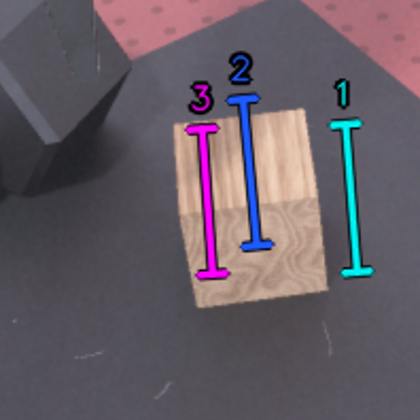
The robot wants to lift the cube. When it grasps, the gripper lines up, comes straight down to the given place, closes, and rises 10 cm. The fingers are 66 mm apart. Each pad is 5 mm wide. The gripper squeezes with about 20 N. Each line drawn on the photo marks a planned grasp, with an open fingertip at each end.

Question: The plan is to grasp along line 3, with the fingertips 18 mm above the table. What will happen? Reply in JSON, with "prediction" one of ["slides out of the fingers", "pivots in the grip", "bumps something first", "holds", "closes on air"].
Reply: {"prediction": "holds"}
